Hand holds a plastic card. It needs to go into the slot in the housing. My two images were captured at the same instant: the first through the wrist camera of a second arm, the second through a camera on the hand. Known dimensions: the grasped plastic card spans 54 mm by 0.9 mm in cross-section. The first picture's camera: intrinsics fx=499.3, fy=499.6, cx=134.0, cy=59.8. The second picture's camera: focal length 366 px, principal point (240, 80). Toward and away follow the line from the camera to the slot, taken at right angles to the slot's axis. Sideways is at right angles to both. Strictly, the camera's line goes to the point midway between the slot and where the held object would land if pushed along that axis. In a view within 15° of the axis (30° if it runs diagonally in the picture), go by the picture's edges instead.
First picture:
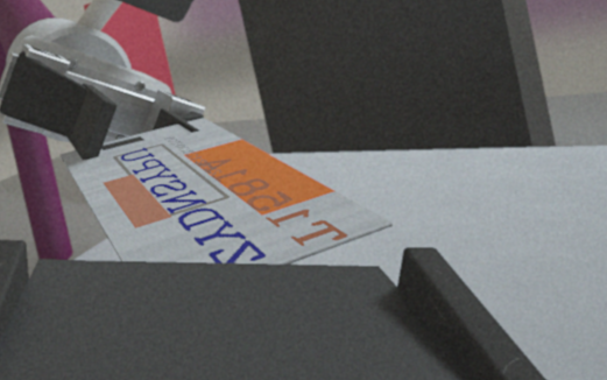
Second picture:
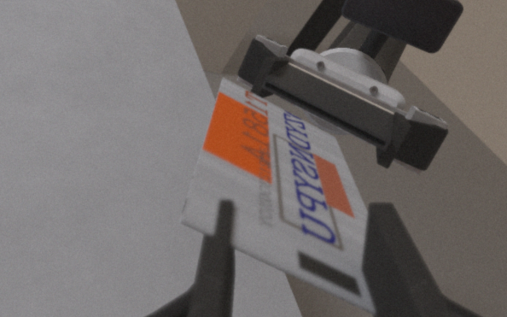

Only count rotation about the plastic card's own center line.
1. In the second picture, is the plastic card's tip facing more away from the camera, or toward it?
Away
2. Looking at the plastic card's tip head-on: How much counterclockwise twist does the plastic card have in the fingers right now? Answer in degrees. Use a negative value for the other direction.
+29
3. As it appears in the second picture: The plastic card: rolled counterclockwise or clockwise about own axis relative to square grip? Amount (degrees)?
Clockwise, 29°
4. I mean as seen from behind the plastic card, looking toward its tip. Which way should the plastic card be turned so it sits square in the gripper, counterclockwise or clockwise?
Counterclockwise
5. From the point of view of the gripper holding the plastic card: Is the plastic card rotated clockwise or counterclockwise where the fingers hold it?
Clockwise
